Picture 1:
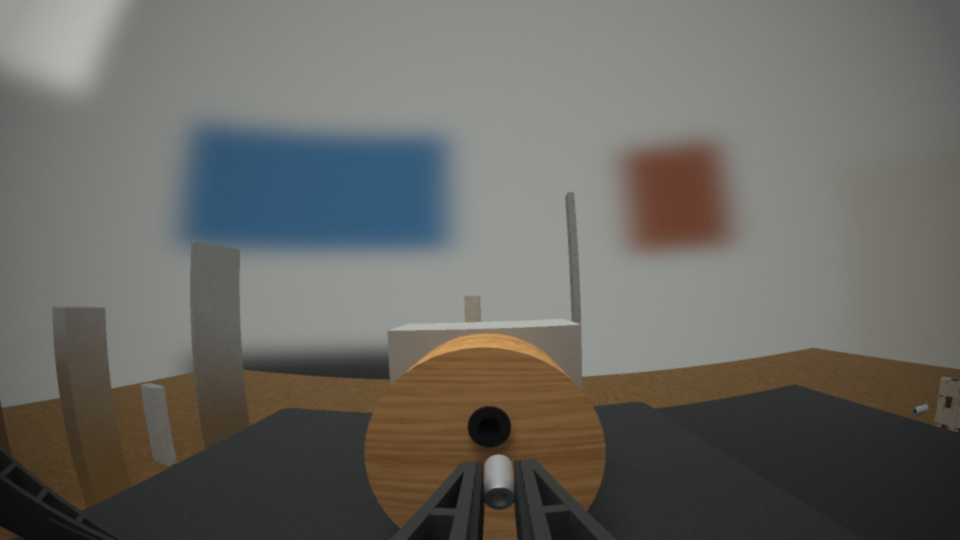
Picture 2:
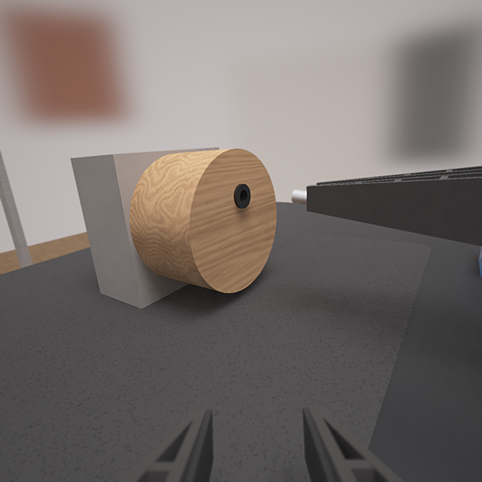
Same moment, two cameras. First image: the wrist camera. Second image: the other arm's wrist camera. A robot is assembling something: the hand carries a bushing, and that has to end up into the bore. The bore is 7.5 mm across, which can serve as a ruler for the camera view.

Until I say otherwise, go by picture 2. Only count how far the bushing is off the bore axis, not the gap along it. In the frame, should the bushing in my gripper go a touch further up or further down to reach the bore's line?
down
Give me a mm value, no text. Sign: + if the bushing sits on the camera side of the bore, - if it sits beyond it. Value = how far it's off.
-3
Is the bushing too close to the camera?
No.
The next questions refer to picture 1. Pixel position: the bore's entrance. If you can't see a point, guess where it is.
[489, 427]
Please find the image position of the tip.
[498, 466]
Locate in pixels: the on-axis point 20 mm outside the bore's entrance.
[488, 451]
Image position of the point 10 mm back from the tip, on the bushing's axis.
[499, 487]
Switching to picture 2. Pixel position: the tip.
[294, 196]
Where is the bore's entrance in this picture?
[243, 196]
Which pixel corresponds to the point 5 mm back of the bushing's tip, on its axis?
[303, 197]
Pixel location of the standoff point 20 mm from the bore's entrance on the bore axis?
[273, 197]
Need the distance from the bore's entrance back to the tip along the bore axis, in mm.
31 mm
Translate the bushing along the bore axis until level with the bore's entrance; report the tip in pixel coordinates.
[246, 194]
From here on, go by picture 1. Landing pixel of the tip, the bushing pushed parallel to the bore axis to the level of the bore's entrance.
[497, 426]
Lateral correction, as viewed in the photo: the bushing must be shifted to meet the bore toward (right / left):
Left
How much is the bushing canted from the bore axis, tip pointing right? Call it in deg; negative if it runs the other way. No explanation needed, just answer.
0
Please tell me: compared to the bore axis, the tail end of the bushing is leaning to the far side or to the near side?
Far side
